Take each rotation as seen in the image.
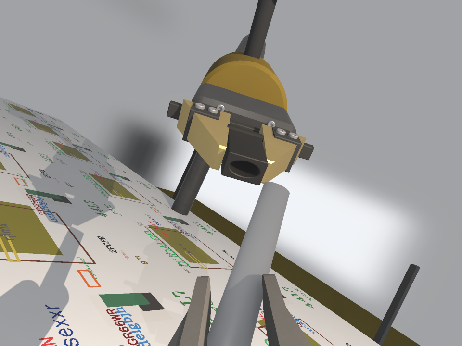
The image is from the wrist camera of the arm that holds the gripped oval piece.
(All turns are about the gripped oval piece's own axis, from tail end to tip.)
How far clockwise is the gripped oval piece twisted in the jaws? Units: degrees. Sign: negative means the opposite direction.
18

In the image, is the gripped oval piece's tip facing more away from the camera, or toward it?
away

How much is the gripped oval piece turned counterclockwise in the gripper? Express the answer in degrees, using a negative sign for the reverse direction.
-18
